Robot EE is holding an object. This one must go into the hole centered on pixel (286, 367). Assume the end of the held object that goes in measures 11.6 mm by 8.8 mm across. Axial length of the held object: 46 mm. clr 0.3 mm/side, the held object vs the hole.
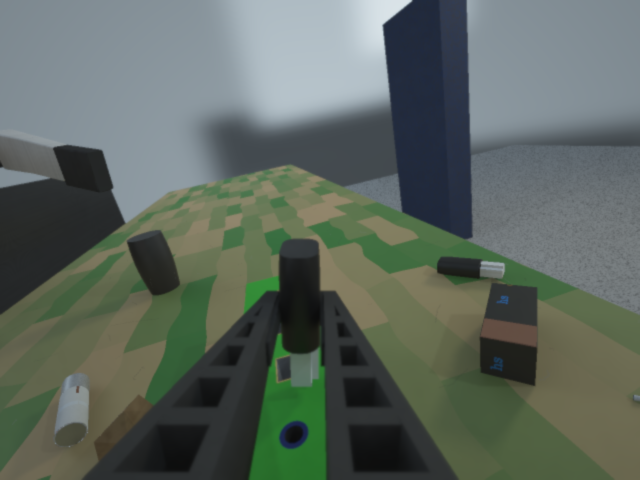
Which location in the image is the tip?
(302, 374)

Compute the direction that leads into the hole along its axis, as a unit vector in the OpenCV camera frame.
[0.19, 0.92, 0.34]

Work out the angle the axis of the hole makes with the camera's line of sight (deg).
50°

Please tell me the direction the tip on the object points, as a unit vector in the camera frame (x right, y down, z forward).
[0.00, 0.95, 0.32]

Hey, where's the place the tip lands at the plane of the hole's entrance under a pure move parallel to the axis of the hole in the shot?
(305, 385)

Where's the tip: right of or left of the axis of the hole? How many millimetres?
Right, 5 mm

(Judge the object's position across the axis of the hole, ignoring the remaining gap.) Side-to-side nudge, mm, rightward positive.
-5 mm

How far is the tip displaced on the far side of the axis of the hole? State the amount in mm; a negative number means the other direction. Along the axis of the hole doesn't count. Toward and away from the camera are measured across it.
-12

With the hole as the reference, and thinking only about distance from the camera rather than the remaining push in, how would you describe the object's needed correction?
Further from the camera

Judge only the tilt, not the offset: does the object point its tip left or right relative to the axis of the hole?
Left

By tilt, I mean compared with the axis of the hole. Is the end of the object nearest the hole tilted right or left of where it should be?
left

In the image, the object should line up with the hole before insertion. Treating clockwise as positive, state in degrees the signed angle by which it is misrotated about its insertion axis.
+10°

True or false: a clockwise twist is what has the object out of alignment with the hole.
True
